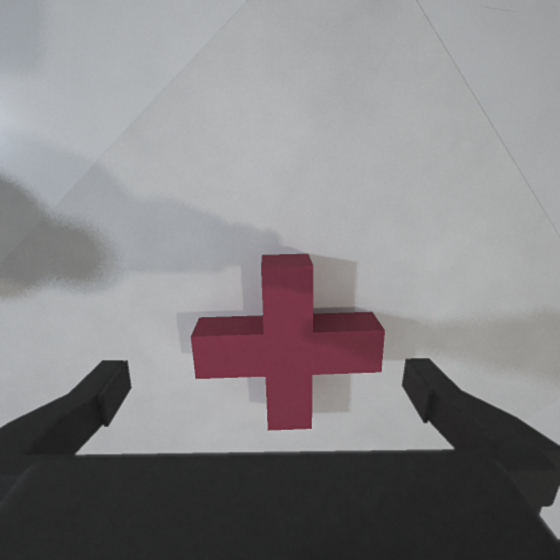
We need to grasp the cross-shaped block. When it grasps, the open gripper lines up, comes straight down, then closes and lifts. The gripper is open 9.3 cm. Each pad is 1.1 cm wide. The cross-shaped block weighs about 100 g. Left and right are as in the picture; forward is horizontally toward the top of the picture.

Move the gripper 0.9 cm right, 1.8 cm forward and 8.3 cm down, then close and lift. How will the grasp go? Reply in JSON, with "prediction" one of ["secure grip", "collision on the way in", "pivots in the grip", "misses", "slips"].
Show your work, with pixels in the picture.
Open fingertips: (198, 258) and (367, 258)
Their height above the table: 0.5 cm
Way in: clear.
The fingers overlap it by 1.9 cm from their tips.
Width at the pads: 2.5 cm
Once gripped, the pads press on it head-on.
Weight: about 100 g
Center of mass: (287, 344), 4.9 cm horizontally from the middle of where it's gripped
The pads can hold that.
Answer: {"prediction": "secure grip"}

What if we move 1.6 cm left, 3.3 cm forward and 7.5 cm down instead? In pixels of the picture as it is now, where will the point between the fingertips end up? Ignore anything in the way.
(236, 233)

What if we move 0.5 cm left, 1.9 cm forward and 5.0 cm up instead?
(242, 436)

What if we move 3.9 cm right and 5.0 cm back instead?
(369, 481)
